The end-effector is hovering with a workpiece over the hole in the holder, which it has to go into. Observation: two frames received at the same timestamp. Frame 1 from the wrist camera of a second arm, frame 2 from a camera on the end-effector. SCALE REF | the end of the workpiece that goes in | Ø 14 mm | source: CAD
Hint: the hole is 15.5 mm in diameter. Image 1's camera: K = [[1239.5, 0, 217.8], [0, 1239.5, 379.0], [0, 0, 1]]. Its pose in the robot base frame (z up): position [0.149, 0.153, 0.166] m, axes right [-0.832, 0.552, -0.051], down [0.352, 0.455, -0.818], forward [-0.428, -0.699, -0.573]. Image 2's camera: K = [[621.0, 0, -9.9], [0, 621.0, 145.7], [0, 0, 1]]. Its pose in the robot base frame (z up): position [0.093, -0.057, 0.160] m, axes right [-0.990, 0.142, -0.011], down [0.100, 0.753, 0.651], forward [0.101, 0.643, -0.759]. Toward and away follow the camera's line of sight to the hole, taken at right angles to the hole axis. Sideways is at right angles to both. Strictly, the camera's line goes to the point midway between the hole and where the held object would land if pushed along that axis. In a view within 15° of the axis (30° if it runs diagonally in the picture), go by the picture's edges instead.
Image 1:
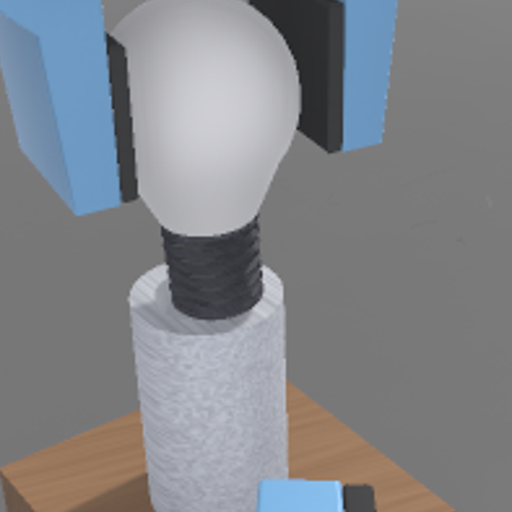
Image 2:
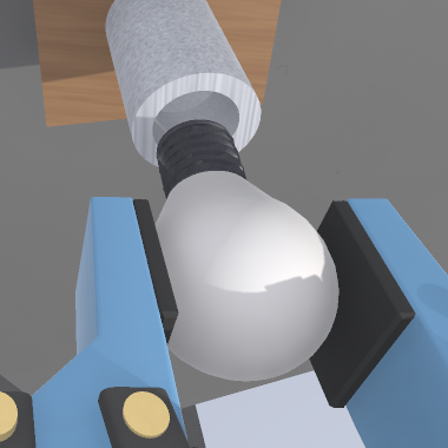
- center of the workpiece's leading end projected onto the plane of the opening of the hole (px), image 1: (218, 304)
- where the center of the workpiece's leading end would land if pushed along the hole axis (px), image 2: (191, 141)
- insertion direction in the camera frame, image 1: [0.05, 0.82, 0.57]
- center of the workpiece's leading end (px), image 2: (193, 146)
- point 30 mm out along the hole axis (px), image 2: (244, 253)
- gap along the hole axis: 0.001 m
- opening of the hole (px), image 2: (195, 125)
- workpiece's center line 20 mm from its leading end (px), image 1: (203, 172)
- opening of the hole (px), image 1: (206, 293)
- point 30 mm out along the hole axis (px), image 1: (193, 101)
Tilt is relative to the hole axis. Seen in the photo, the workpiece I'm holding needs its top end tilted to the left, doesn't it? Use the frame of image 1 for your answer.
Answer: No
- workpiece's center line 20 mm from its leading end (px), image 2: (216, 227)
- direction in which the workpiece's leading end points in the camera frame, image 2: [0.06, -0.65, 0.76]
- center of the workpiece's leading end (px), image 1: (217, 296)
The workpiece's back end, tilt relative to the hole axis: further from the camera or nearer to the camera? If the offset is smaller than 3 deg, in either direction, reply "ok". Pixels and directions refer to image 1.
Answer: ok
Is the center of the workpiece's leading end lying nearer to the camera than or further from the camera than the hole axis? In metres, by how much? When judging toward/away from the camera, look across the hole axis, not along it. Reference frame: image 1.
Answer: 0.004 m nearer
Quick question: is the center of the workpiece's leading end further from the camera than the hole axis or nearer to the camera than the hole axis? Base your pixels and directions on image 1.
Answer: nearer
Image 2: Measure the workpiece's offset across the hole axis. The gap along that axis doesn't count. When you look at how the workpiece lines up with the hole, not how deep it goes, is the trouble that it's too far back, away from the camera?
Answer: Yes
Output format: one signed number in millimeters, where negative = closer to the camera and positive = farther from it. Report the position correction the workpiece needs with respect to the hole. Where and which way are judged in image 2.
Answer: -4
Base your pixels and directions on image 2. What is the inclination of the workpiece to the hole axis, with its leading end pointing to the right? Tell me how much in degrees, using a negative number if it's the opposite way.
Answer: 3
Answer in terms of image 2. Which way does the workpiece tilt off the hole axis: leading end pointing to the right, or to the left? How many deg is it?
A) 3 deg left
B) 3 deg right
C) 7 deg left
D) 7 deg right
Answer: B
